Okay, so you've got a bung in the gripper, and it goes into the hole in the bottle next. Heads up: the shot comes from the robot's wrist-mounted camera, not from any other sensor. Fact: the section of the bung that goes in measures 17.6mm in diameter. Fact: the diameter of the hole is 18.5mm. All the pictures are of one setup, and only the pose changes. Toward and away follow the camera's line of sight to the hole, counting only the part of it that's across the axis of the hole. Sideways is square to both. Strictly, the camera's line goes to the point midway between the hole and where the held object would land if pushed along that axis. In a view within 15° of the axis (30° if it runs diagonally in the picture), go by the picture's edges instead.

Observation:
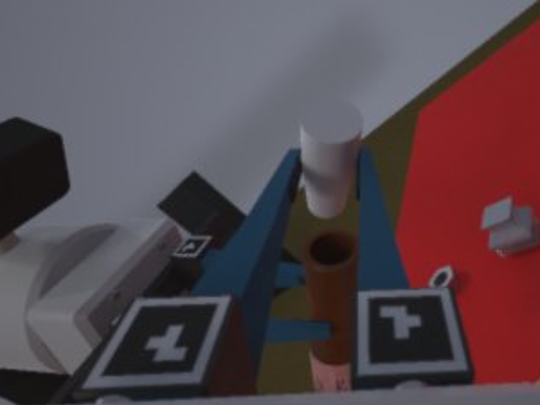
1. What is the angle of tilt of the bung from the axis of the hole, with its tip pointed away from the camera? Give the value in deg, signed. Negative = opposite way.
18.2
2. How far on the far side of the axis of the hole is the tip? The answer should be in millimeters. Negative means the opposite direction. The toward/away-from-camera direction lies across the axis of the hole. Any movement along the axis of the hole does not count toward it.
-4.5
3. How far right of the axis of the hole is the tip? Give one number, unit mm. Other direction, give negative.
-0.7
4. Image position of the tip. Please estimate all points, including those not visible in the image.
x=326, y=202
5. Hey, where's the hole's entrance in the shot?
x=331, y=248

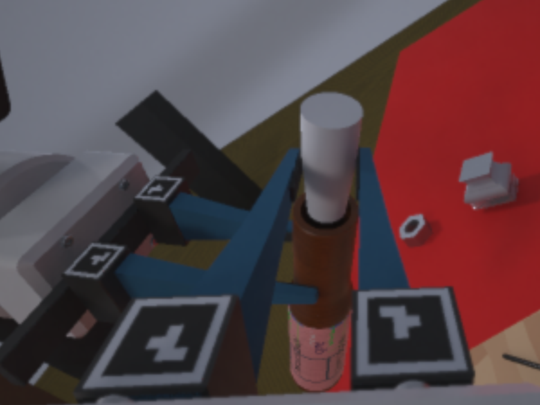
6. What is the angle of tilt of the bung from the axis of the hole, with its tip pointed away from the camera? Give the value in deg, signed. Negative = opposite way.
0.0
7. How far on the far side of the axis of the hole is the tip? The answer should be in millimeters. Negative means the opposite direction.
0.2
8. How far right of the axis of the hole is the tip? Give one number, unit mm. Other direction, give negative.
0.2
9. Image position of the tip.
x=326, y=208
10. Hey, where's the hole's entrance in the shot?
x=326, y=209

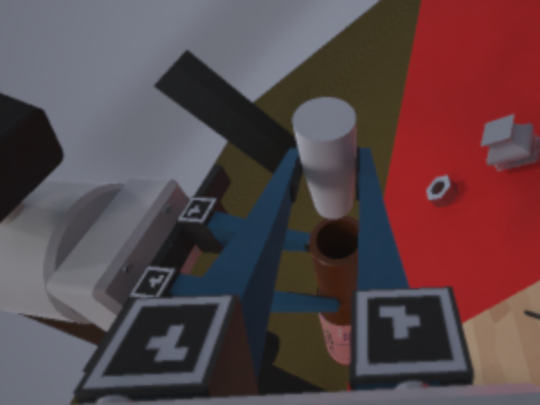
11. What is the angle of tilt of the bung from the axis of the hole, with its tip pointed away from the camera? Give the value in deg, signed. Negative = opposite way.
0.0
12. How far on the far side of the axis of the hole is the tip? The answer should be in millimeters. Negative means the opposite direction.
0.0
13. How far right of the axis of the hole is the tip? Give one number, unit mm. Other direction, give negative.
0.0
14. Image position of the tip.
x=334, y=203
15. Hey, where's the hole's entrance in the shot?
x=338, y=239

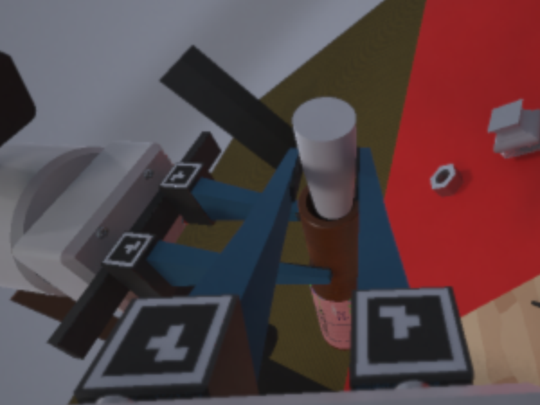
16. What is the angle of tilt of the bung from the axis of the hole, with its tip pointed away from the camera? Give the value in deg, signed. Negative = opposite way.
0.0
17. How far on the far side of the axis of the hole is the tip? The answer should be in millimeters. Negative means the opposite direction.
-1.8
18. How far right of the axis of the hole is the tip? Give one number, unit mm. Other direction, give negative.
1.2
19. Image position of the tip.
x=334, y=203
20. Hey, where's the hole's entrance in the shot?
x=330, y=199

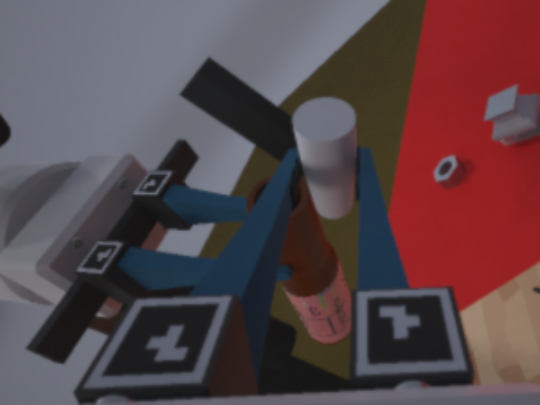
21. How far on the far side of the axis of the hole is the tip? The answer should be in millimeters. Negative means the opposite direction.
-12.5
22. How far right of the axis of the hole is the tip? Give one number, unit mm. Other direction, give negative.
18.8
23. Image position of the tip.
x=334, y=203
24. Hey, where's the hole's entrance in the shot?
x=277, y=197

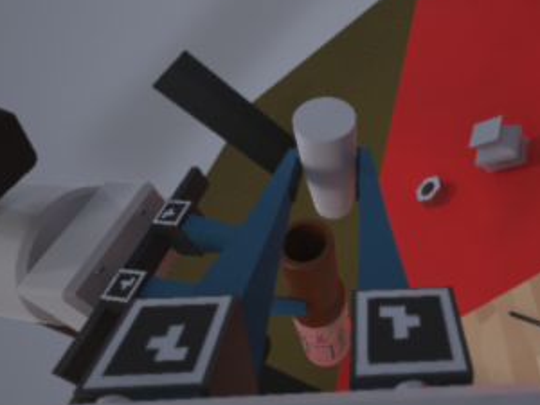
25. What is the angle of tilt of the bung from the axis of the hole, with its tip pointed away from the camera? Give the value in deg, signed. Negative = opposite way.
0.0
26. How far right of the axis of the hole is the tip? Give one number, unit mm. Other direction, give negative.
13.8
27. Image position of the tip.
x=334, y=203
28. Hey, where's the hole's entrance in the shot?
x=304, y=242

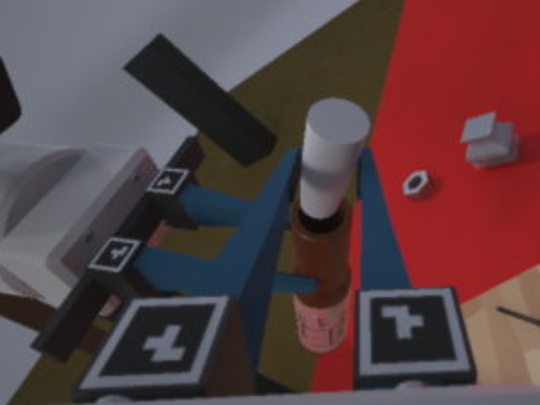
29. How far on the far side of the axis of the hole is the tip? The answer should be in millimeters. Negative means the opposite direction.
-2.3
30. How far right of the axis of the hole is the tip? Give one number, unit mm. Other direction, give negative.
-0.9
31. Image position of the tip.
x=319, y=202
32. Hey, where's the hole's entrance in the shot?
x=321, y=213

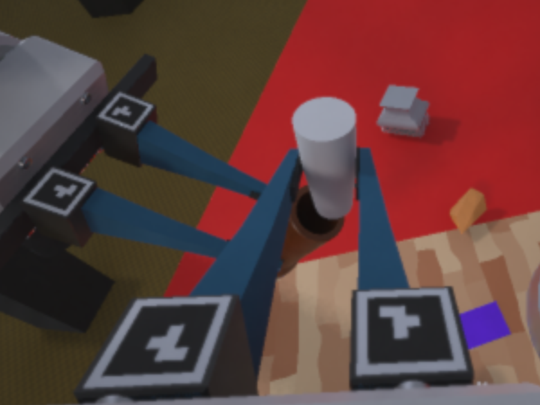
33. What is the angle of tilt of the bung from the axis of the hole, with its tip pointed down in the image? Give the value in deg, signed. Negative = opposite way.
11.7
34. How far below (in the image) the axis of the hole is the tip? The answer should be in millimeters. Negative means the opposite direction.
1.7
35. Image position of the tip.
x=334, y=203
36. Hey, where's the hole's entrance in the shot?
x=318, y=211
